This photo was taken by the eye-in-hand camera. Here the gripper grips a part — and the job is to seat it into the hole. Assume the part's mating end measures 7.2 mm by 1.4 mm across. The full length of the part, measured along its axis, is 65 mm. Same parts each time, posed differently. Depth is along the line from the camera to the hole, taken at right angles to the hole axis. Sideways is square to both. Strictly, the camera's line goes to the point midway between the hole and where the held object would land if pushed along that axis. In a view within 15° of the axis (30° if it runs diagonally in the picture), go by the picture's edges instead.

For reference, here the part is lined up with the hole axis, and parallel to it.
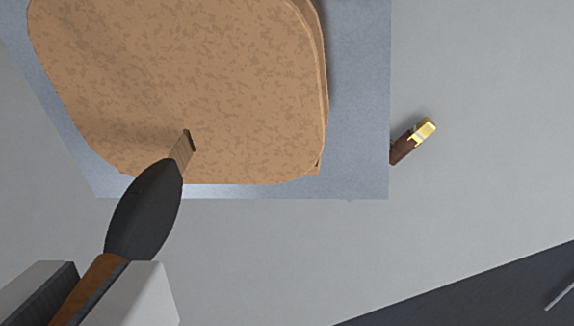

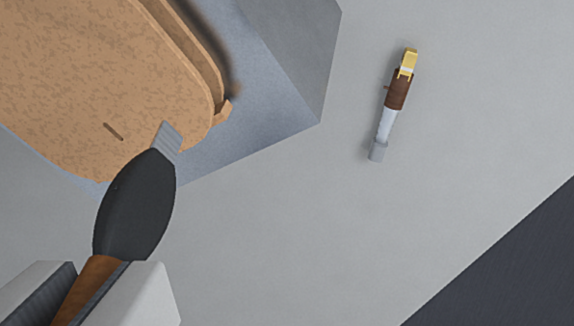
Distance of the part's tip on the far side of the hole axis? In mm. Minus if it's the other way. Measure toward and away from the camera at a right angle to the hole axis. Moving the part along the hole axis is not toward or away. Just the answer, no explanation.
-32.2

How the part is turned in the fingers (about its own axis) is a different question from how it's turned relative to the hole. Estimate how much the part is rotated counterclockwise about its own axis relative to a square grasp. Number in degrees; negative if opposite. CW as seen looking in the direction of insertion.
22
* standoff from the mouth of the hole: 20.8 mm

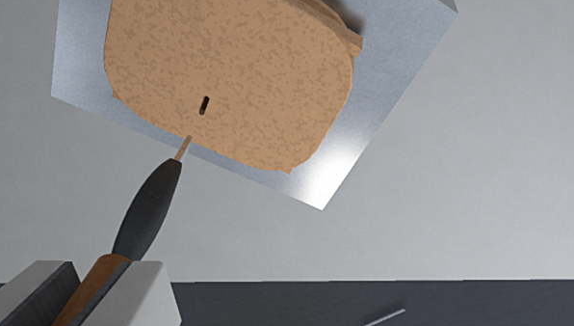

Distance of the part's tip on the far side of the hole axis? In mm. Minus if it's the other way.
-2.6

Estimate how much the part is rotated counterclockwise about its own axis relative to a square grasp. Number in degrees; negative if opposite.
-30
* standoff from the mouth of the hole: 22.5 mm
